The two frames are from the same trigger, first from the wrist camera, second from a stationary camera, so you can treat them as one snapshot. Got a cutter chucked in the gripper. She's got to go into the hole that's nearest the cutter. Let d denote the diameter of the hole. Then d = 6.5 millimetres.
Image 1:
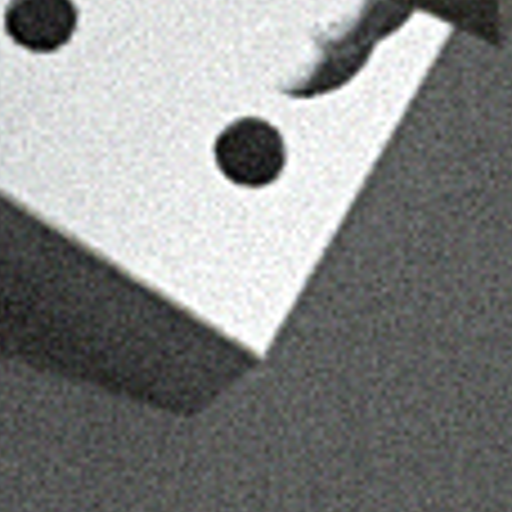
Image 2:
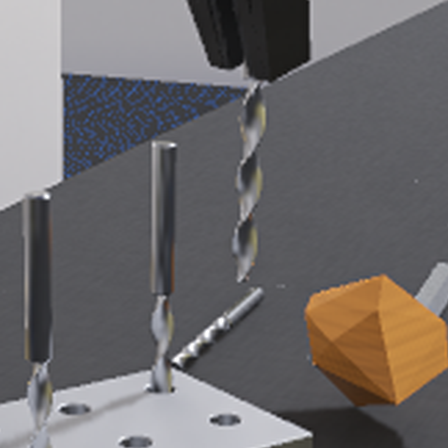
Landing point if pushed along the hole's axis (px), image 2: (238, 428)
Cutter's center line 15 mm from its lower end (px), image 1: (357, 24)
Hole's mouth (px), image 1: (251, 151)
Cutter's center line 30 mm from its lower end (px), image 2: (252, 125)
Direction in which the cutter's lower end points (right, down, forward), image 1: [-0.30, 0.36, 0.88]
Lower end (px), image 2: (242, 278)
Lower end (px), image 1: (304, 84)
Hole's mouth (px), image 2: (224, 419)

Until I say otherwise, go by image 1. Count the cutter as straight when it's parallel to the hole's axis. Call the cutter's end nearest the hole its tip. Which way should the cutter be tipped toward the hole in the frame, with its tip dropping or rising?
dropping
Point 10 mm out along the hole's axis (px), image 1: (279, 117)

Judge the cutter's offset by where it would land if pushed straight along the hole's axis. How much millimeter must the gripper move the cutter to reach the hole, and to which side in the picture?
3.4 mm to the right

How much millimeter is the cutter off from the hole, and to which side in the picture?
3.4 mm to the left

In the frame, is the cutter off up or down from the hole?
down

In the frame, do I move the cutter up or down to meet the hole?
up
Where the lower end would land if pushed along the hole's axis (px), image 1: (211, 196)

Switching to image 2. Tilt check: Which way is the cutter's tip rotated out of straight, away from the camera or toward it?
The tip is rotated 2° away from the camera.

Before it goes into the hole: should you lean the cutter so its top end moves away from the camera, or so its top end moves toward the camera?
away
